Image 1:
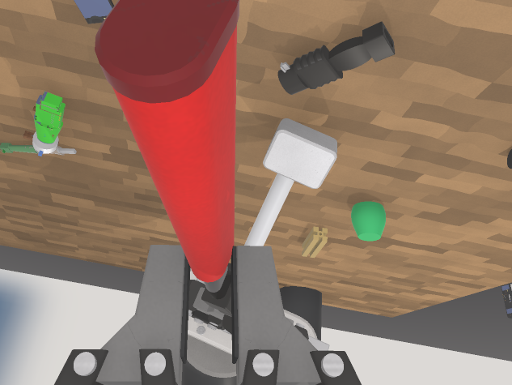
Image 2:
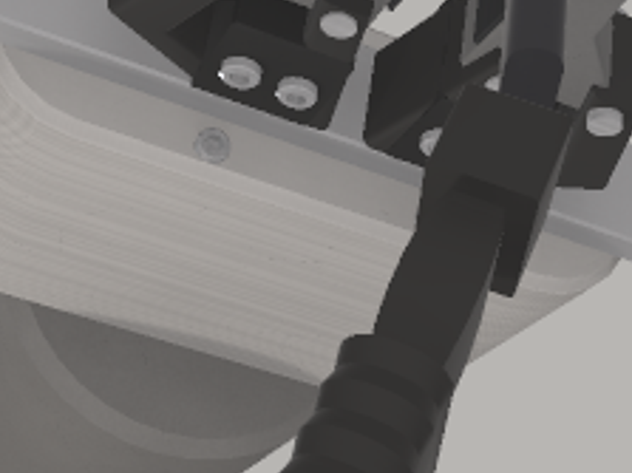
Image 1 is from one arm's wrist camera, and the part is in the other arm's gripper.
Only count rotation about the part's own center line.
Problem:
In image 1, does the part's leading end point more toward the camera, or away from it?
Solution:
toward
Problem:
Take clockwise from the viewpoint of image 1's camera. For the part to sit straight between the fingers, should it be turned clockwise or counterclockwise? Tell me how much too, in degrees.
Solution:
0 degrees
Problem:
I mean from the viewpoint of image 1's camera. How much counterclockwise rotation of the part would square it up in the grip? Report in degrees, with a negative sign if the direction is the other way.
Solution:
0
